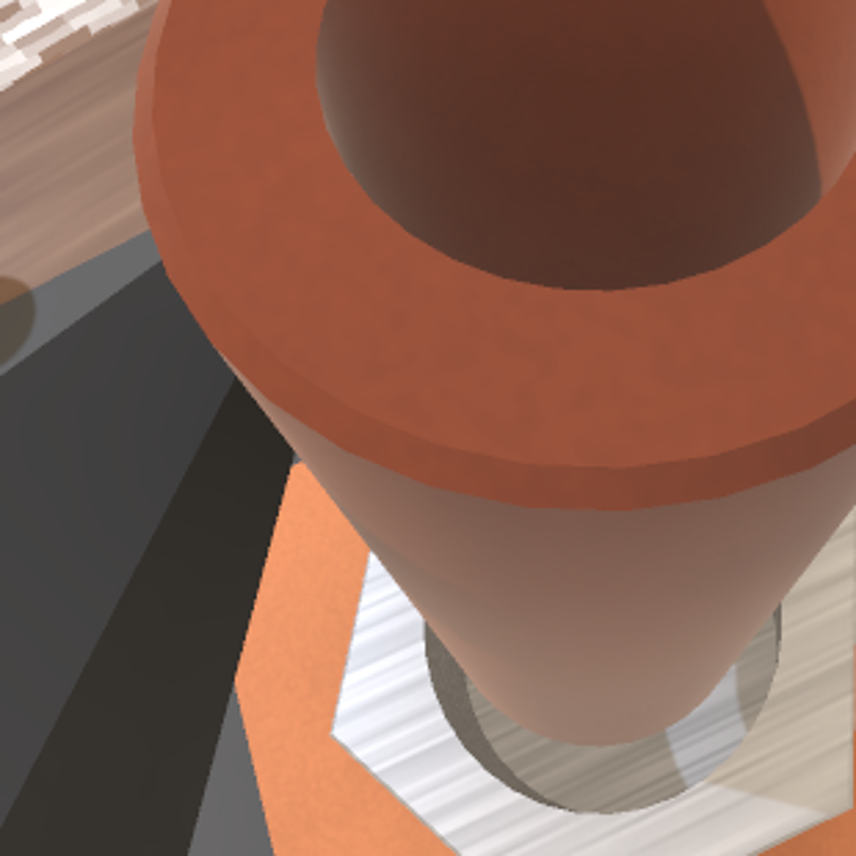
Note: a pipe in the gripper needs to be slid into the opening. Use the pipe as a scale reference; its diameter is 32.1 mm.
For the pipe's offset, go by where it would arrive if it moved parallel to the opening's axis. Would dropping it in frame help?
Yes
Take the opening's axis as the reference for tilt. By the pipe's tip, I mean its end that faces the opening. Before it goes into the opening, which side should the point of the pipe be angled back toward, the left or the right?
It should be angled back toward the right.
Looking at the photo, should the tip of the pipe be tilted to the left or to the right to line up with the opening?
To the right.
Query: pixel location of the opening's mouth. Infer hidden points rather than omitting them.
[600, 609]
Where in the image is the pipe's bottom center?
[596, 576]
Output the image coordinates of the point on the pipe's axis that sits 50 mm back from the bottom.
[596, 423]
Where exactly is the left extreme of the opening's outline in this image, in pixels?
[424, 613]
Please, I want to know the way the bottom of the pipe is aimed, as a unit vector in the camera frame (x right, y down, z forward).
[0.00, 0.49, 0.87]
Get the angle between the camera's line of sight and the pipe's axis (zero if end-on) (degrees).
11 degrees
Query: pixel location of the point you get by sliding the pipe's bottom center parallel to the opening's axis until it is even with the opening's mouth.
[599, 581]
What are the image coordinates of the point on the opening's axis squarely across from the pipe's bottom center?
[597, 605]
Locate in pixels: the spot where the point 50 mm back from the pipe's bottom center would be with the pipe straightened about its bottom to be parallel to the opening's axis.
[513, 427]
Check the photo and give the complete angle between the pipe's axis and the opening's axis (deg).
6 degrees
